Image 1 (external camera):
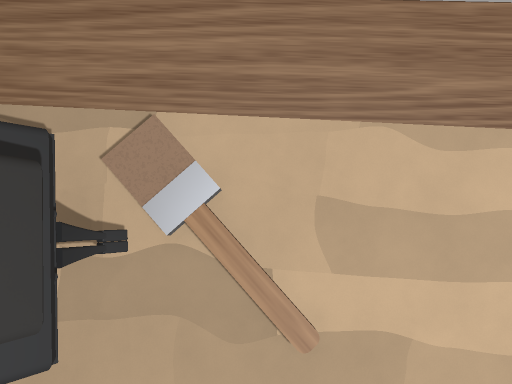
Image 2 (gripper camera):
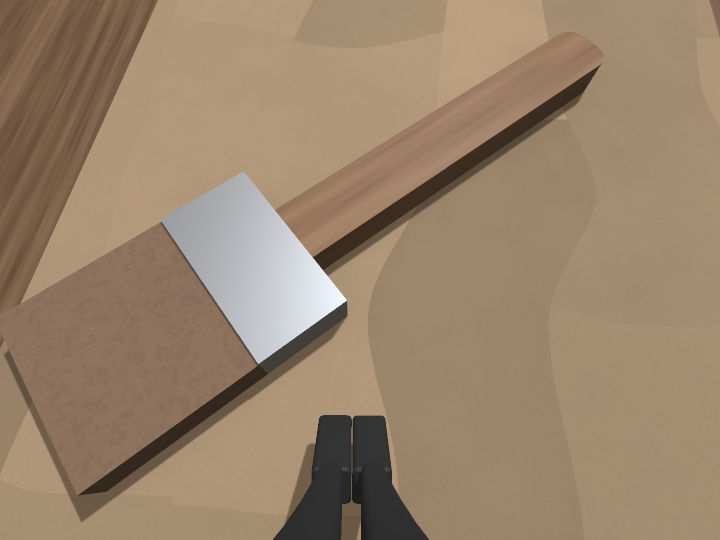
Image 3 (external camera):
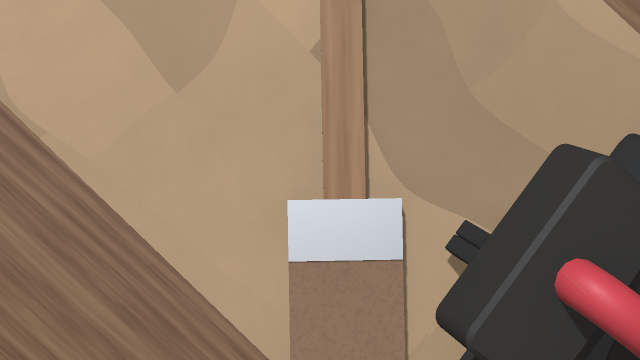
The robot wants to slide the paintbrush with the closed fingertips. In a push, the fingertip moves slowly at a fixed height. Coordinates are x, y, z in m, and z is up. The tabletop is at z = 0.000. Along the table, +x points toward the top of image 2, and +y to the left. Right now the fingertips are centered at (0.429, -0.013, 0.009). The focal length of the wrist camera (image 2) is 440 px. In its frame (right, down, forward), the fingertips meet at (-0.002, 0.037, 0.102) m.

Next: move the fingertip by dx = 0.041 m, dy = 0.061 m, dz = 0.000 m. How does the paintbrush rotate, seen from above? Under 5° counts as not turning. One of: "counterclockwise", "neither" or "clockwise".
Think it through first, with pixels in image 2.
The push goes from (352, 429) to (123, 265).
In image 2, it goes mostly left.
The center of mass is at (306, 236). Projected to the push's height, it's at (305, 232).
The push's line passes below the center of mass.
Pushing left, below the center of mass, turns it clockwise.
Answer: clockwise
